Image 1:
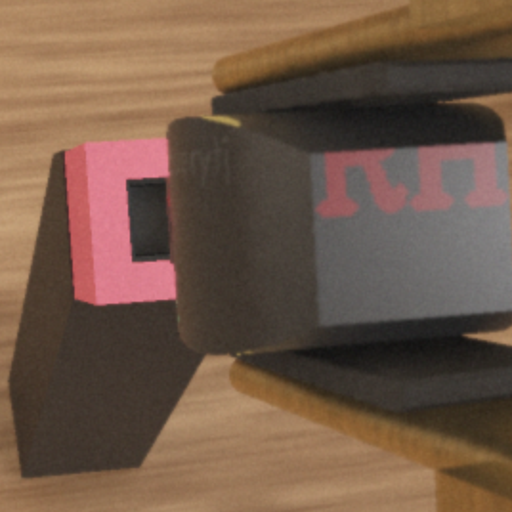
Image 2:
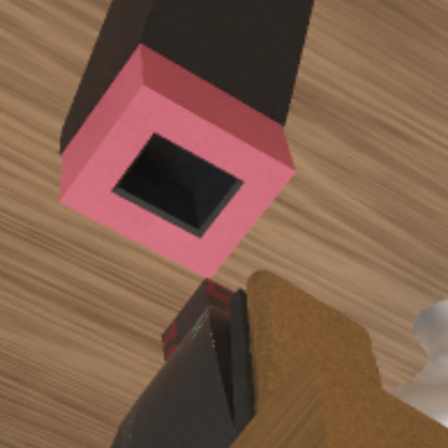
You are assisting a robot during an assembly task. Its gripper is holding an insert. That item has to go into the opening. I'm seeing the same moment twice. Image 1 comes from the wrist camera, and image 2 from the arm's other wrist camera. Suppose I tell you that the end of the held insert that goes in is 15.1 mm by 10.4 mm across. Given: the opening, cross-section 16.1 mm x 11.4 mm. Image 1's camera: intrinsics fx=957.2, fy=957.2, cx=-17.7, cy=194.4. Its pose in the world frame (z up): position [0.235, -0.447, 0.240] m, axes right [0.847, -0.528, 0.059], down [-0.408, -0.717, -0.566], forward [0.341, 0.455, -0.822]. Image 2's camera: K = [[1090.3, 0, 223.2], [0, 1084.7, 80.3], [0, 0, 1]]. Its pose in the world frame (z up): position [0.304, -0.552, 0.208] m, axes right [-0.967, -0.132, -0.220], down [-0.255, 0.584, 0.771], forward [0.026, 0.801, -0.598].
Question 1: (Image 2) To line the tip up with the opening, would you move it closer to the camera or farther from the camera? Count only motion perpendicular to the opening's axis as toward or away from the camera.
Closer
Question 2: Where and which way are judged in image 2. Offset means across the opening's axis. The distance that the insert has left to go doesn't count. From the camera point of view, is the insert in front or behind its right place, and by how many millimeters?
Behind, 3.6 mm
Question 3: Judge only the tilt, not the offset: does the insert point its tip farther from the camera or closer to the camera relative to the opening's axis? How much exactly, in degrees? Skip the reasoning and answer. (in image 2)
Farther, 2 degrees
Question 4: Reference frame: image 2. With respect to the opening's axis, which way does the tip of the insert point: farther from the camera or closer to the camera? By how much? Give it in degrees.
Farther, 2 degrees
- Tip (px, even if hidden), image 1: (215, 215)
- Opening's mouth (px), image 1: (184, 217)
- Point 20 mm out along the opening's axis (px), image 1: (230, 214)
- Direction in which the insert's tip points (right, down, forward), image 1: [-0.11, -0.01, 0.99]
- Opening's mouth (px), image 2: (178, 186)
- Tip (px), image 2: (223, 312)
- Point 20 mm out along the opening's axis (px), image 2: (185, 256)
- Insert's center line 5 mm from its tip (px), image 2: (228, 333)
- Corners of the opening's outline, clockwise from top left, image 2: (156, 138), (237, 183), (199, 232), (117, 190)
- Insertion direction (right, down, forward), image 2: [-0.09, -0.43, 0.90]
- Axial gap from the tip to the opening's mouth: 29.6 mm
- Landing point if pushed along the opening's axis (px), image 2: (206, 201)
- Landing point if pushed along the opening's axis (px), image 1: (149, 220)
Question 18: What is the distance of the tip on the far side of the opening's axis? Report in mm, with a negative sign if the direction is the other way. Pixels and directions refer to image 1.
-5.7
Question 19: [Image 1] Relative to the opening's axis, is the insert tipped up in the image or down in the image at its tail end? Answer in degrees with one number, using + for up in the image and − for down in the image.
-3
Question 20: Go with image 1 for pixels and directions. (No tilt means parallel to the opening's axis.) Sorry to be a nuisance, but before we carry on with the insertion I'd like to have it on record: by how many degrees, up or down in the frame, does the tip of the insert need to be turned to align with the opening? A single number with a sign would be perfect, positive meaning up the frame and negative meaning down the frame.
-3°
